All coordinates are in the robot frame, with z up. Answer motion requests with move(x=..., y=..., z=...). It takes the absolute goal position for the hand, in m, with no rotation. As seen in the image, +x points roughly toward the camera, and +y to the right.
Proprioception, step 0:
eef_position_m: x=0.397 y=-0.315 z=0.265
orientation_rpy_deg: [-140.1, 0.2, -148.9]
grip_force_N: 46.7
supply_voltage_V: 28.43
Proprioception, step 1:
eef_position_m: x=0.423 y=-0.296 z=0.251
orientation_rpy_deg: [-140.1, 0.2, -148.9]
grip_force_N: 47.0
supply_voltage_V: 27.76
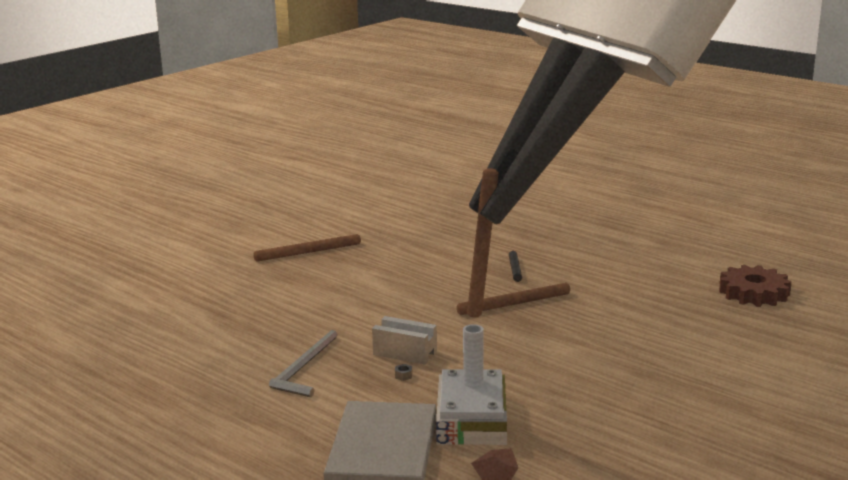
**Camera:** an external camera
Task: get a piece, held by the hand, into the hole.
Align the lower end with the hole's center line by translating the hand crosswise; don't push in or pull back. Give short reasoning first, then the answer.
Now at x=0.423 y=-0.296 z=0.251
Move by x=0.001 y=0.000 z=0.000
x: 0.423 + 0.001 = 0.424
y: -0.296 + 0.000 = -0.296
z: 0.251 + 0.000 = 0.251
=> move(x=0.424, y=-0.296, z=0.251)

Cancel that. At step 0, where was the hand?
x=0.397 y=-0.315 z=0.265
